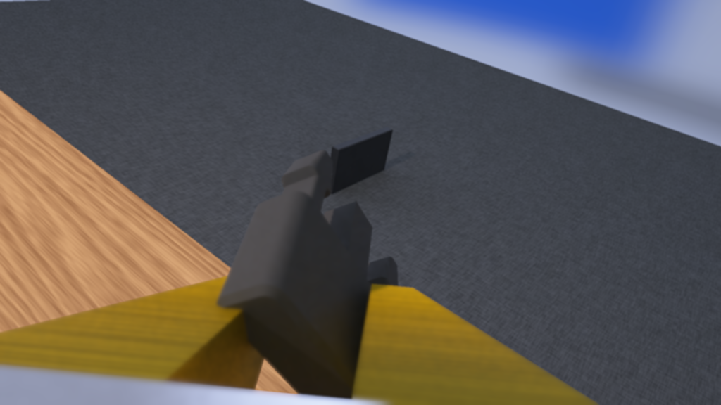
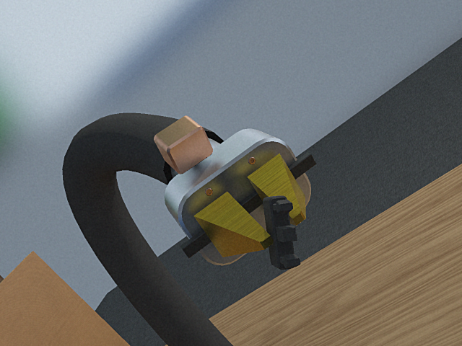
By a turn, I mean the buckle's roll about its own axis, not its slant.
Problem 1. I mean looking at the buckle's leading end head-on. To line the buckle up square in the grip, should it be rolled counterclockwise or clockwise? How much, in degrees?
counterclockwise, 29 deg
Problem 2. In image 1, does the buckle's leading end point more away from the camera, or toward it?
away
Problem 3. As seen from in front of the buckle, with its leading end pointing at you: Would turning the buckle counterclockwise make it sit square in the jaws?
yes
